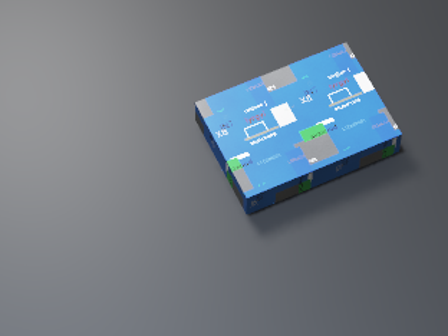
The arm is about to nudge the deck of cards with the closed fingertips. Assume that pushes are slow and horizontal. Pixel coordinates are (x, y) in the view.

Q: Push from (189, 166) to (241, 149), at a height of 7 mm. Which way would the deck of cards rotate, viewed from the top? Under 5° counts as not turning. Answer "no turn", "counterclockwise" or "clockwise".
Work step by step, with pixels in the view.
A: In the view, it goes mostly right.
The center of mass is at (297, 127).
The push's line passes through the center of mass.
Pushing right, through the center of mass, slides it with almost no turn.
Answer: no turn
